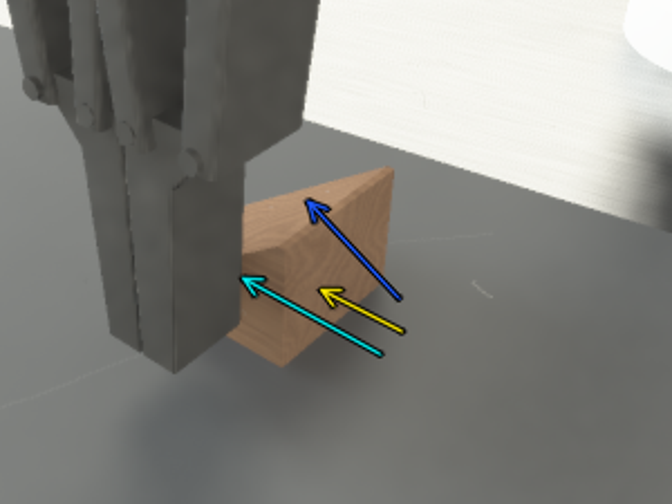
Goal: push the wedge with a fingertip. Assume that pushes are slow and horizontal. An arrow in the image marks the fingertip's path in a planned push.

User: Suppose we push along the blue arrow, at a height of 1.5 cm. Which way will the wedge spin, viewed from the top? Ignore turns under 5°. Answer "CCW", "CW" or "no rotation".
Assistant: CCW
